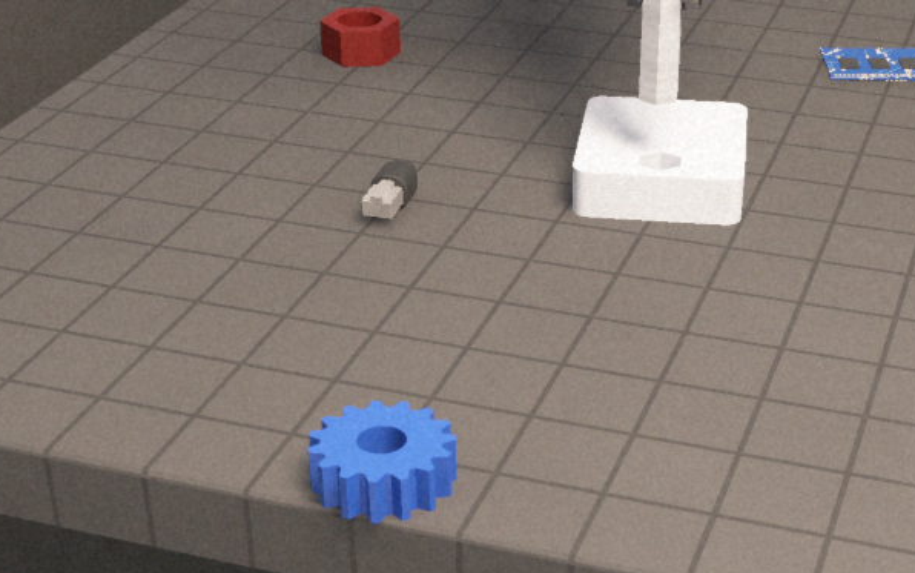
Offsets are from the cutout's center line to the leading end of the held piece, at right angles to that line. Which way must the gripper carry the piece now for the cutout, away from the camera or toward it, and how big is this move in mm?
Toward the camera, 3.1 mm.
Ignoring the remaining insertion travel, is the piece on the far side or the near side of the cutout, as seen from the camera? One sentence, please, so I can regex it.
It is on the far side.
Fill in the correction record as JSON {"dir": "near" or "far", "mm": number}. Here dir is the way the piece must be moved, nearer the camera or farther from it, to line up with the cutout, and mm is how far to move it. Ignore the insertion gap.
{"dir": "near", "mm": 3.1}
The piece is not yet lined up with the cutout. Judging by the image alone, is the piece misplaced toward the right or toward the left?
Toward the left
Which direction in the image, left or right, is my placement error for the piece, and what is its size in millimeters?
Left, 1.8 mm
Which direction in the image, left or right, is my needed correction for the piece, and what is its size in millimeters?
Right, 1.8 mm
